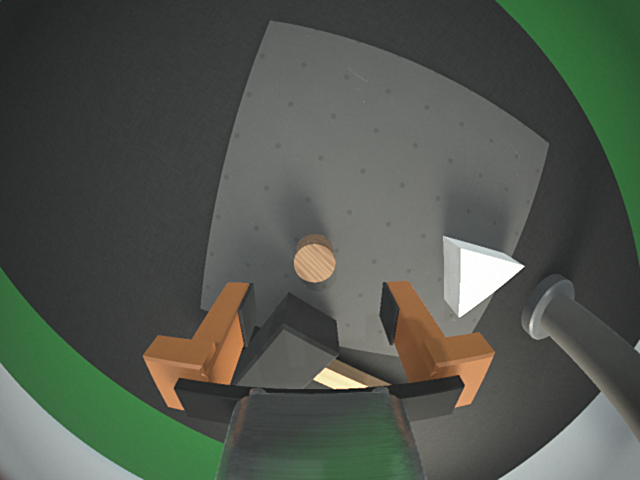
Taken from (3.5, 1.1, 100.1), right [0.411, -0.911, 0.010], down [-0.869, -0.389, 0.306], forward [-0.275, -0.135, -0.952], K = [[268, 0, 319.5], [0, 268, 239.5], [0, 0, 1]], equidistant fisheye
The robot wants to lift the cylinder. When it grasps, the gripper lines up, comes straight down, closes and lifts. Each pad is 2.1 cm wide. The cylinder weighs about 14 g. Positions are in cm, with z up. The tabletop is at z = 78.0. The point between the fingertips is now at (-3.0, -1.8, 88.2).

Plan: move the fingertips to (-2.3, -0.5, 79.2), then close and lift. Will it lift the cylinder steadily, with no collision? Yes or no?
No

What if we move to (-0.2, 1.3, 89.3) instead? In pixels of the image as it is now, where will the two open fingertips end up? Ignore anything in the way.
(205, 236) and (354, 235)

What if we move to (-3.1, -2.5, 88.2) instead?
(267, 306) and (390, 304)

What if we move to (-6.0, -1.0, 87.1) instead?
(230, 324) and (338, 326)

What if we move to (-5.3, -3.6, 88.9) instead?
(270, 350) and (388, 348)

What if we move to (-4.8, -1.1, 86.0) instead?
(242, 300) and (347, 300)

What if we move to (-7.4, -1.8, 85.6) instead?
(244, 330) and (339, 332)

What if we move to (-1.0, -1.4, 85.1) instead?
(270, 244) and (378, 243)

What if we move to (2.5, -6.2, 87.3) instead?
(375, 236) and (482, 236)
